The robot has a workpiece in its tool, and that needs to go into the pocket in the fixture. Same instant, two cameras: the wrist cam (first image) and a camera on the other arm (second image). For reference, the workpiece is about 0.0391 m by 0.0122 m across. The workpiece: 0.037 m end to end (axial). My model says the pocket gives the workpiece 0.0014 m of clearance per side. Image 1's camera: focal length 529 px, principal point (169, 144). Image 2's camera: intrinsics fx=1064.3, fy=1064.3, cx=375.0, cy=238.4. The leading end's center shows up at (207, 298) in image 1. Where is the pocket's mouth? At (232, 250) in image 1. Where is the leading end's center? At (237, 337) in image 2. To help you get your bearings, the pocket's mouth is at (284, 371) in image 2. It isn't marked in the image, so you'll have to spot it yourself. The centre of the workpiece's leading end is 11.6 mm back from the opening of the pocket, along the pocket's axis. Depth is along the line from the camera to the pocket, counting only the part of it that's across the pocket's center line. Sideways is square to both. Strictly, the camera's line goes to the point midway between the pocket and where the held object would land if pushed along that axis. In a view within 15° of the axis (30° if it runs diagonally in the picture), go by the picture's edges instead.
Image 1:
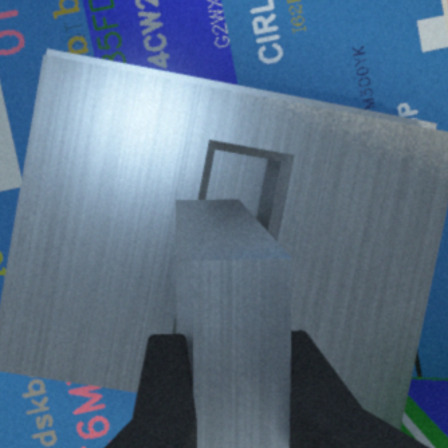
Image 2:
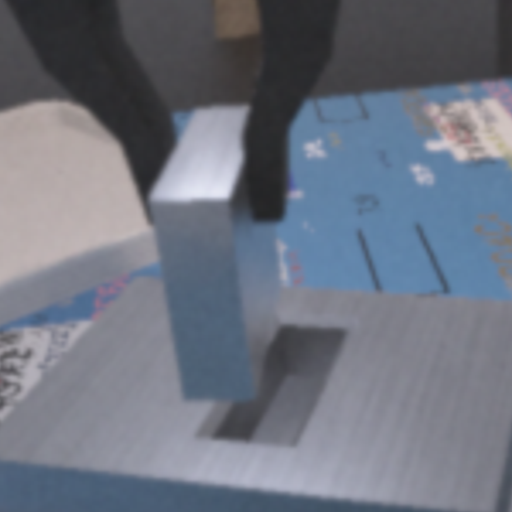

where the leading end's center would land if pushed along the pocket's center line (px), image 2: (244, 390)
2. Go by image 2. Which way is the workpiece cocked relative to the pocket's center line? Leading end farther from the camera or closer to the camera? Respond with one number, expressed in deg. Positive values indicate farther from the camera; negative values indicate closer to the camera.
2.0
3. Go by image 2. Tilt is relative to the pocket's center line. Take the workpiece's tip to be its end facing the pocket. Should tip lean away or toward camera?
toward
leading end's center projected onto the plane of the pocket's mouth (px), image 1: (200, 279)
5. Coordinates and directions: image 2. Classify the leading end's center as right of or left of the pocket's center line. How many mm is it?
left, 8 mm
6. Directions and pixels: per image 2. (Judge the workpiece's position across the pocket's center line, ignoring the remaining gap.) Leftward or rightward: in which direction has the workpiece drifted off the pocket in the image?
Leftward
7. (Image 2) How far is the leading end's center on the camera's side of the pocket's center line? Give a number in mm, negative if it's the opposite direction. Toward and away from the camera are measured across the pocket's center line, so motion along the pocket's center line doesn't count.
5
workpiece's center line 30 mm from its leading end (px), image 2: (216, 189)
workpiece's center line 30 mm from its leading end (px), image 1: (232, 380)
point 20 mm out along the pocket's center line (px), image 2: (274, 280)
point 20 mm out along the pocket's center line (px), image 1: (250, 279)
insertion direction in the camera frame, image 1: [-0.05, -0.06, 1.00]
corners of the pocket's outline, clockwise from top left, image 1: (216, 150), (284, 162), (247, 349), (180, 338)
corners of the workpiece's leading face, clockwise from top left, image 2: (222, 285), (282, 283), (255, 400), (183, 401)
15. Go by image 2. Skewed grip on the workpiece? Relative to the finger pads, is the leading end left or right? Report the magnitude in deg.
0.0°
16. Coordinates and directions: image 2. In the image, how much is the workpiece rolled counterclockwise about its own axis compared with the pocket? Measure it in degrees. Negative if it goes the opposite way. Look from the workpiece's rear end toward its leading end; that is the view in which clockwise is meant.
11.1
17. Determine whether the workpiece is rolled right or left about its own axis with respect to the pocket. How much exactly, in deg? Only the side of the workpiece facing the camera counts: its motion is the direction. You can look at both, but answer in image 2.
right, 11.1°
